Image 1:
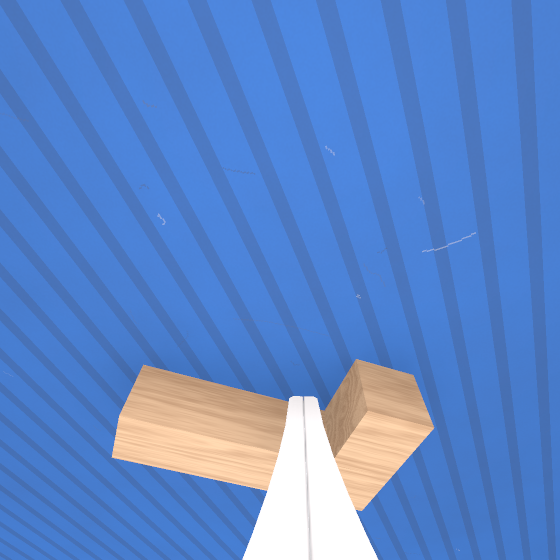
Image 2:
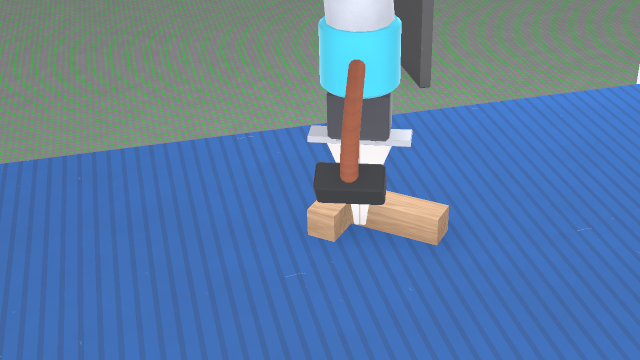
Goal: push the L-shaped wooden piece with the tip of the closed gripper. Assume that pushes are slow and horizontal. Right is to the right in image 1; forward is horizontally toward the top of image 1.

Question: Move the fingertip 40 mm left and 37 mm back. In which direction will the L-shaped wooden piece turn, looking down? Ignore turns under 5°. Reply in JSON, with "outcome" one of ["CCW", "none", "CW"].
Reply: {"outcome": "CCW"}

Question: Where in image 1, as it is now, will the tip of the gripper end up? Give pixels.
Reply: (212, 456)
